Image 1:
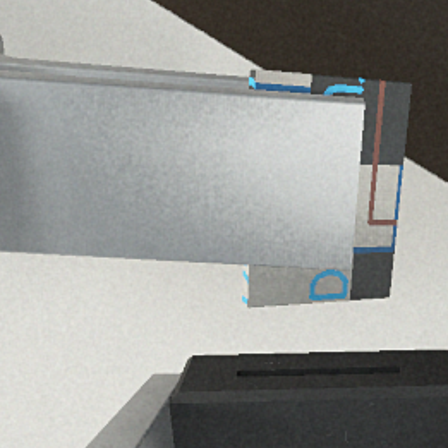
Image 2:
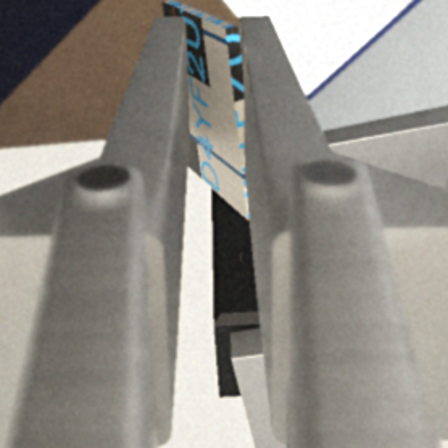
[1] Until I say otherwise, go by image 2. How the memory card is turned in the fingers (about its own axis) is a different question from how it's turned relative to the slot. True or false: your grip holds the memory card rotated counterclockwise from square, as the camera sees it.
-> True
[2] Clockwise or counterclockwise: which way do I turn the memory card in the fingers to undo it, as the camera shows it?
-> clockwise
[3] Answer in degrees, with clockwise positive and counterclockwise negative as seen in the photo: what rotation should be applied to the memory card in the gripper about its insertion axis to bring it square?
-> +27°
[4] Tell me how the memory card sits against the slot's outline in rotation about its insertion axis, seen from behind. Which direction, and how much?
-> Counterclockwise, 27 degrees
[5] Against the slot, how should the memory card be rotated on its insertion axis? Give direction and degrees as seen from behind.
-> Clockwise 27°
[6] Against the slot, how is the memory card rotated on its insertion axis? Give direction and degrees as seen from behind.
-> Anticlockwise 27°
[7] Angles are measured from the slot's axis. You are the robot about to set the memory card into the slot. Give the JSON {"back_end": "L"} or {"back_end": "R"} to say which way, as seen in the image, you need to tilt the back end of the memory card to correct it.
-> {"back_end": "R"}
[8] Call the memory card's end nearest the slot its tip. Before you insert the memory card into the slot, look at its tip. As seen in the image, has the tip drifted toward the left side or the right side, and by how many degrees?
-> The right side, 3 degrees
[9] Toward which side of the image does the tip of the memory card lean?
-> Right
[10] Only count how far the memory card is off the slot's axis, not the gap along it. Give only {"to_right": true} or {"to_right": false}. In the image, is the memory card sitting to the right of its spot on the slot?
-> {"to_right": false}
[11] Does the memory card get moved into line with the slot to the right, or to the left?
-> right
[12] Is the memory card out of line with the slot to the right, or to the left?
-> left
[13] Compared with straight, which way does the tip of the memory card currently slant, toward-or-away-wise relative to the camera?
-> Toward the camera
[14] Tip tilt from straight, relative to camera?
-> 5° toward the camera.
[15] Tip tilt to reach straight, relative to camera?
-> 5° away from the camera.
